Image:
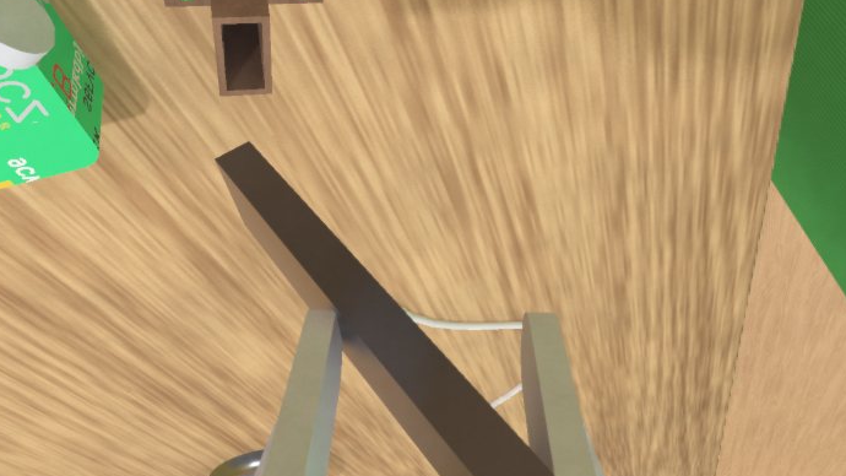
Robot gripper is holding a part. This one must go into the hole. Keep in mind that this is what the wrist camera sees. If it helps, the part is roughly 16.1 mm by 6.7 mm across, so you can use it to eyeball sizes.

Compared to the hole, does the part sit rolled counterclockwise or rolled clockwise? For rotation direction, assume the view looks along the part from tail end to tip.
Counterclockwise
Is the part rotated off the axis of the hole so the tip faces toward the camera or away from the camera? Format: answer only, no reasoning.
Away
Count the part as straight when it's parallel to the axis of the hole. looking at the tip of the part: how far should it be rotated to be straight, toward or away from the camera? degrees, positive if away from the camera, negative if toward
-16°
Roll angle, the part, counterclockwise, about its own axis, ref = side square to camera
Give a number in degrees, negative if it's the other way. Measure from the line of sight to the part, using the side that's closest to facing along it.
-13
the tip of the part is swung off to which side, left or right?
left
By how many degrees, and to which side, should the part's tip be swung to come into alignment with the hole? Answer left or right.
21 degrees, right
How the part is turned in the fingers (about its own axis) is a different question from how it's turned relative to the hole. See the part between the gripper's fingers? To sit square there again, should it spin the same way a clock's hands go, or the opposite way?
It should spin the same way as a clock's hands, by 12°.
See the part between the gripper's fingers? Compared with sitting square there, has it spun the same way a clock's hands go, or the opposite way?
It has spun the opposite way to a clock's hands, by 12°.
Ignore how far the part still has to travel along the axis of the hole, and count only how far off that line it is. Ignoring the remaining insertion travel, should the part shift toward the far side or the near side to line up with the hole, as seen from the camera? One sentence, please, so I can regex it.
It should shift toward the near side.
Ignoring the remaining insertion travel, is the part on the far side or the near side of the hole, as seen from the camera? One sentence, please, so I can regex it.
It is on the far side.
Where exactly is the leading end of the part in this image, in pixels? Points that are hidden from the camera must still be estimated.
(244, 181)
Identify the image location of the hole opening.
(243, 58)
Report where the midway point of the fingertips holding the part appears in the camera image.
(431, 329)
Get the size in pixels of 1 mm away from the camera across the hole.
3.9
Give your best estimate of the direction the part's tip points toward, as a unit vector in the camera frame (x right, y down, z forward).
[-0.57, -0.47, 0.67]
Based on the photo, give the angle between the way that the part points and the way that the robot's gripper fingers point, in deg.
36
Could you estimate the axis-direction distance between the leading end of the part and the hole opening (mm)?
27
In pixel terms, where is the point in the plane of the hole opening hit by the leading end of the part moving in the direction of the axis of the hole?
(236, 80)
